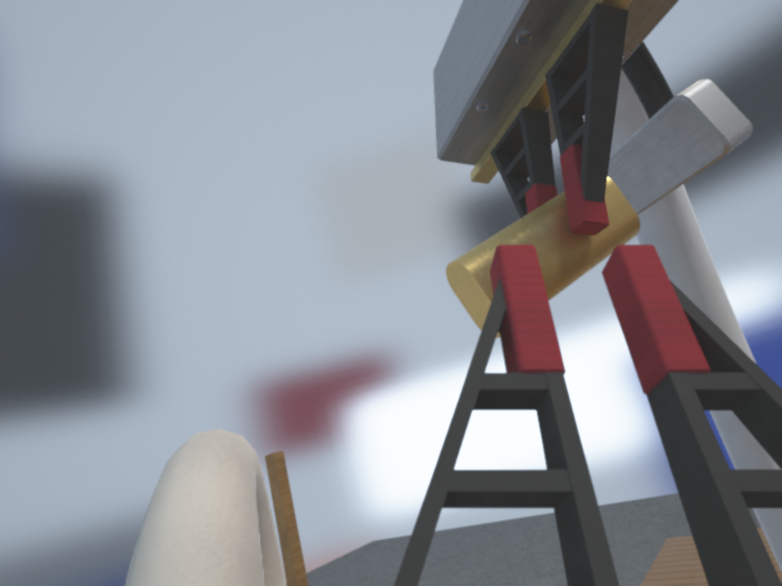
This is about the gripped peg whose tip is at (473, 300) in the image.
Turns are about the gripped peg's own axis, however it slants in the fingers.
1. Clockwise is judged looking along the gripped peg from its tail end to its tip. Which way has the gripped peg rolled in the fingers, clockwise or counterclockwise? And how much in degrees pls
4° counterclockwise
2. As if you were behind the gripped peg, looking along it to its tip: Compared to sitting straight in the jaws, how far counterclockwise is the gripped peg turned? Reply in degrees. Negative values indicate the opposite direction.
4
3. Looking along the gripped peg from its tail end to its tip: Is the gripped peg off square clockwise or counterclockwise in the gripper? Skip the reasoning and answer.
counterclockwise
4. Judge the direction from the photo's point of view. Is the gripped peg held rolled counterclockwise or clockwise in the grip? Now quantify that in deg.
4° clockwise
